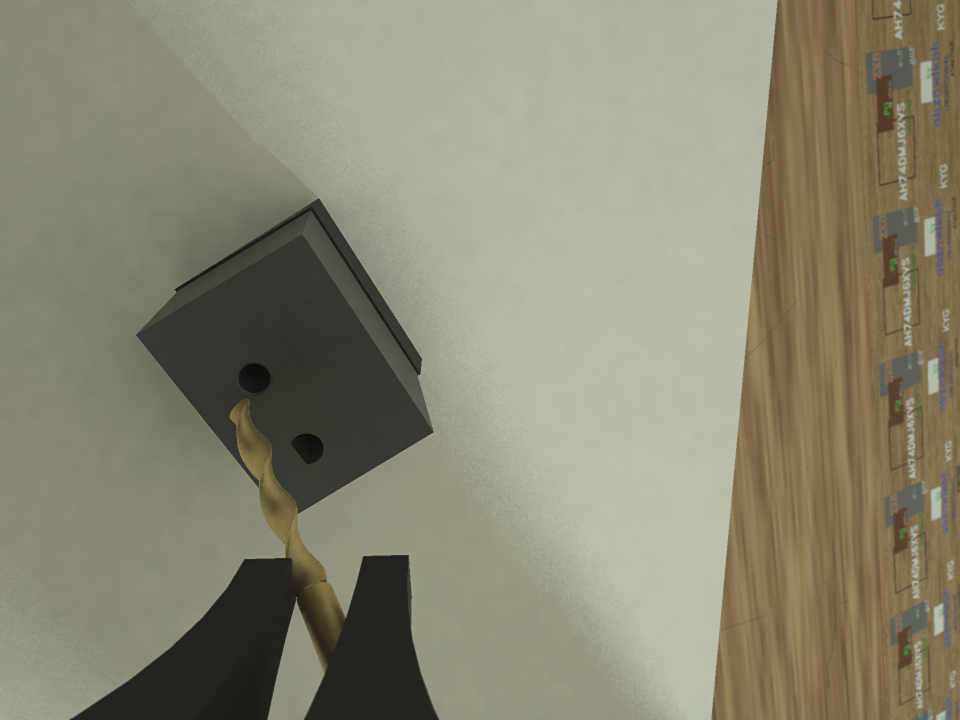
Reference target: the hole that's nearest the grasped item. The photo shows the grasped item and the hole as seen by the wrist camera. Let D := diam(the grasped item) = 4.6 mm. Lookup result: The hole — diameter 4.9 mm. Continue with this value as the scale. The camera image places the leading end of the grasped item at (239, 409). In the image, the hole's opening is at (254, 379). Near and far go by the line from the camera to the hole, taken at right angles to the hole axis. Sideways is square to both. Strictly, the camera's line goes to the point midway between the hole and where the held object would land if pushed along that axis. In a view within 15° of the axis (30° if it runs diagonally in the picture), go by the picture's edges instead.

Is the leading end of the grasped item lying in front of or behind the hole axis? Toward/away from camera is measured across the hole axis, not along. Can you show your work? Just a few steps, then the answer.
Leading end at (239, 409), hole at (254, 379)
Gap along the axis ≈ 3.2 mm
Pushed straight in, it lands at (242, 401)
Its miss has a component of 24.9 px away from the viewer
Scale that way ≈ 6.0 px/mm
Offset = 24.9 / 6.0 = 4.1 mm
So: Behind
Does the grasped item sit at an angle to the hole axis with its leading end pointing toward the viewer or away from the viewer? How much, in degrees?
Toward, 16 degrees
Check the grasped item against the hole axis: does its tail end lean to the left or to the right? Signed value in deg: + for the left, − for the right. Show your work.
Leading end at (239, 409)
30 mm back along its center line: (303, 566)
If it were straight, that would be at (204, 505)
The difference has a component of 116.9 px to the right
At about 8.42 px/mm, that's 116.9 / 8.42 = 13.9 mm
Its tail end leans asin(13.9 / 30) = 28° that way, so its leading end points to the left
So: -28
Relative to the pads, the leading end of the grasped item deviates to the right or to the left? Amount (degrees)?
Left, 27 degrees
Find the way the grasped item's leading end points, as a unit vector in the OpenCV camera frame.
[-0.47, -0.63, 0.62]
